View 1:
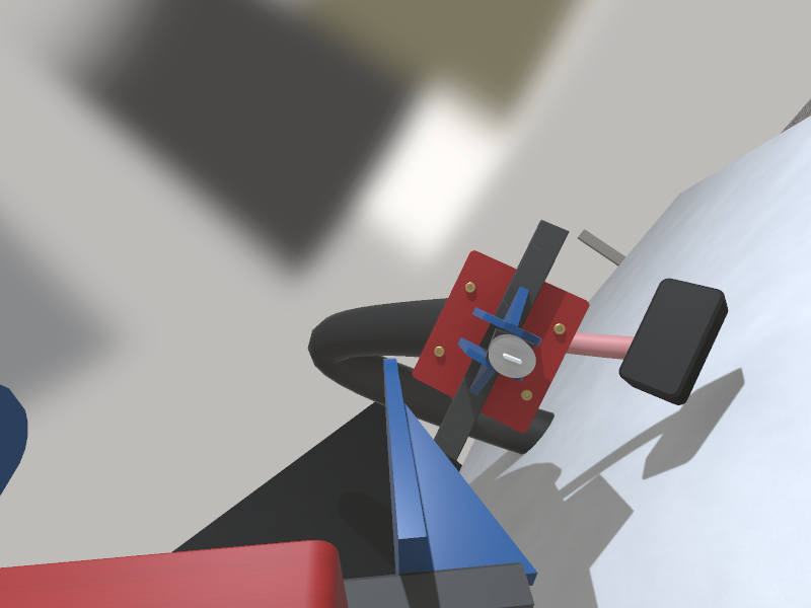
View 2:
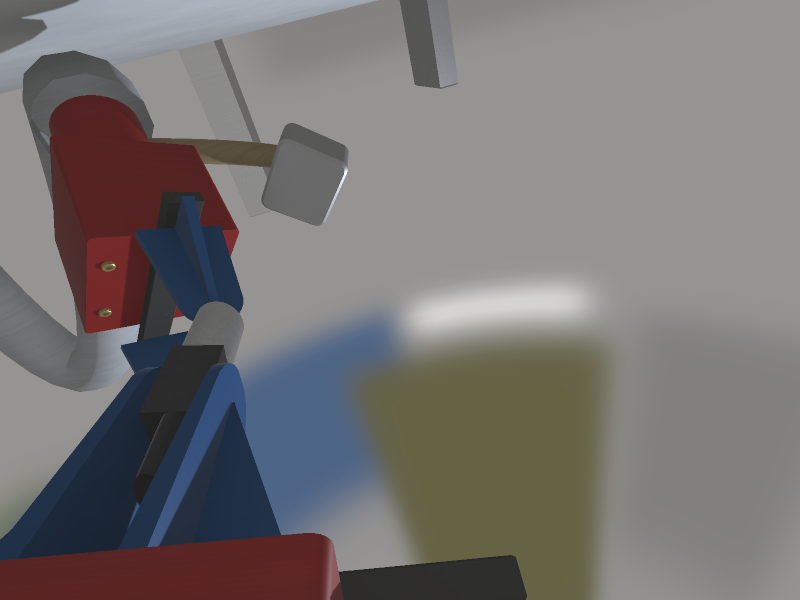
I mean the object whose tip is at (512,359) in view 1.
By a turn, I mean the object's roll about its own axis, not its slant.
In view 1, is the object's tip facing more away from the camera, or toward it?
Toward
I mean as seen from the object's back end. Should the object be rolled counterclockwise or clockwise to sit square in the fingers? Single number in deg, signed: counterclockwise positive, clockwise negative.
5
